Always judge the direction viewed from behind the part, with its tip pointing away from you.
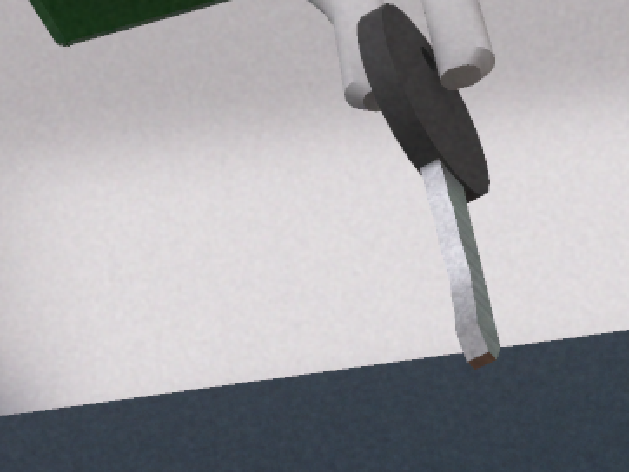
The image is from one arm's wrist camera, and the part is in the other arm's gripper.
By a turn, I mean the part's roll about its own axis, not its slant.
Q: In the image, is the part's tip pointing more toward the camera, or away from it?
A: toward
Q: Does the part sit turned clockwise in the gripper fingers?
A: yes
